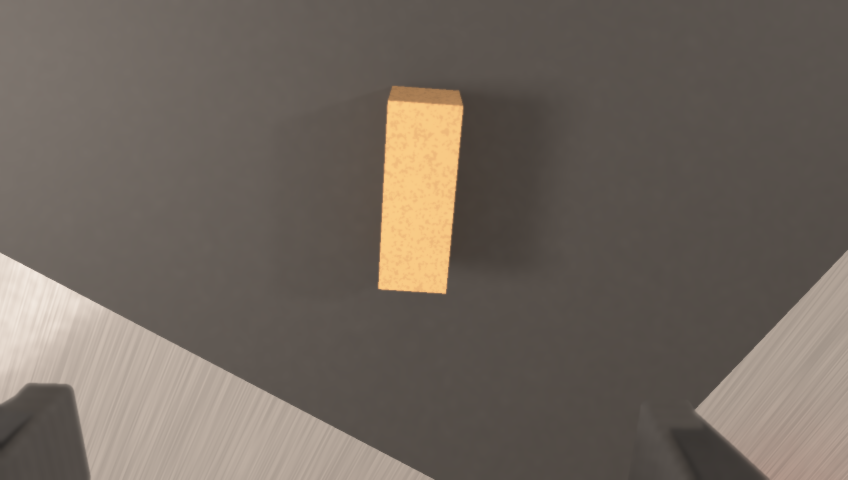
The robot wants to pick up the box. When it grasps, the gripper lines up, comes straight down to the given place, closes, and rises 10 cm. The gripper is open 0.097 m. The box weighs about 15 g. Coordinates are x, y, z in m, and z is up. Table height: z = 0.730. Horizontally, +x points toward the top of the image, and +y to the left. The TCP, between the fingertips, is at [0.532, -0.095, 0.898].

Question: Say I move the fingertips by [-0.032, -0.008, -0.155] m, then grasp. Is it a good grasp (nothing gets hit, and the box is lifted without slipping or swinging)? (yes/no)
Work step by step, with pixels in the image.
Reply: Open fingertips: [298, 256] and [536, 263]
Their height above the table: 0.013 m
Way in: clear.
The fingers overlap it by 0.020 m from their tips.
Width at the pads: 0.025 m
Once gripped, the pads press on it head-on.
Weight: about 15 g
Center of mass: [419, 189], 0.032 m horizontally from the middle of where it's gripped
The pads can hold that.
Answer: yes

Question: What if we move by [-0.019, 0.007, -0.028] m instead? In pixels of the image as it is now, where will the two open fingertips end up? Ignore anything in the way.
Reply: [126, 423] and [555, 434]

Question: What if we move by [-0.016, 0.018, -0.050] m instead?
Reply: [117, 361] and [499, 370]

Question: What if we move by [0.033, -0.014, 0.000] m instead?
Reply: [130, 259] and [743, 275]

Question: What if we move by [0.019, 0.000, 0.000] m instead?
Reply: [62, 339] and [645, 354]

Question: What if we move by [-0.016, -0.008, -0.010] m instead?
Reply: [160, 466] and [646, 478]
